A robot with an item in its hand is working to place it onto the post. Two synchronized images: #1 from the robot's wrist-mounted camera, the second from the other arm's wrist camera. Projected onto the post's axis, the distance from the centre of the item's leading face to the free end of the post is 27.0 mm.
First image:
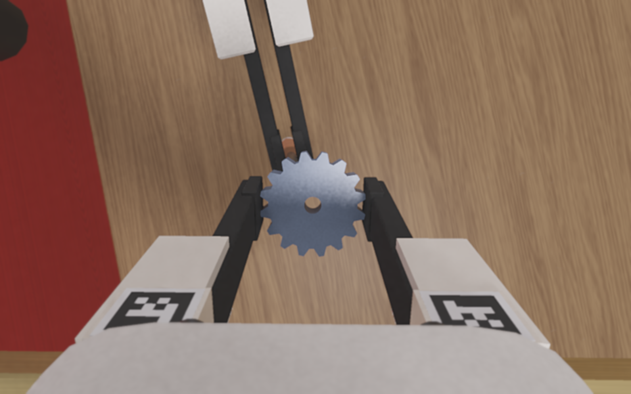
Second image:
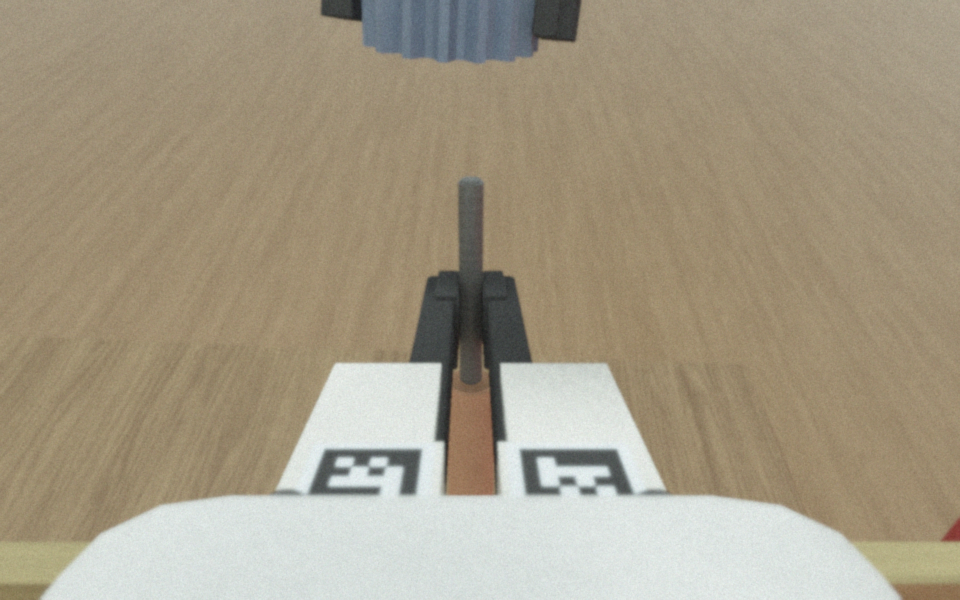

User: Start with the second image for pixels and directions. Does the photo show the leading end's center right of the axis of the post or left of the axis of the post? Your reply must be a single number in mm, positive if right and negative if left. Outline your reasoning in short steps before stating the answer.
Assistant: Leading end at [450, 45], post at [470, 179]
Gap along the axis ≈ 27.0 mm
Pushed straight on, it lands at [451, 167]
Its miss has a component of 19.0 px left
Scale that way ≈ 4.37 px/mm
Offset = 19.0 / 4.37 = 4.3 mm
So: -4.3
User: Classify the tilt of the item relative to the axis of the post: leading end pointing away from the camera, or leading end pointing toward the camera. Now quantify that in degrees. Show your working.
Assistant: If it were straight, the item would be seen about 84° from end-on
It's seen about 80° from end-on
Its rear end leans 84 - 80 = 4° toward the camera, so its leading end points away from the camera
So: away, 4°
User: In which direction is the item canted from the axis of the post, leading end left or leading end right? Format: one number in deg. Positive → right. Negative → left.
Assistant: -3
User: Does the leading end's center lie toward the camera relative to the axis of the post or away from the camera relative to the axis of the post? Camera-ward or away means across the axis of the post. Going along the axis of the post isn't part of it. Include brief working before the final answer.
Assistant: Leading end at [450, 45], post at [470, 179]
Gap along the axis ≈ 27.0 mm
Pushed straight on, it lands at [451, 167]
Its miss has a component of 12.0 px away from the camera
Scale that way ≈ 1.2 px/mm
Offset = 12.0 / 1.2 = 10.0 mm
So: away
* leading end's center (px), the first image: [312, 200]
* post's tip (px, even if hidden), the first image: [293, 168]
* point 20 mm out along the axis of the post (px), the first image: [295, 175]
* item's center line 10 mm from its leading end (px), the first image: [312, 204]
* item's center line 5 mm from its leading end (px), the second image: [451, 20]
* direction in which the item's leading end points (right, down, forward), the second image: [-0.06, 0.86, 0.50]
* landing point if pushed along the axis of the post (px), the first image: [308, 188]
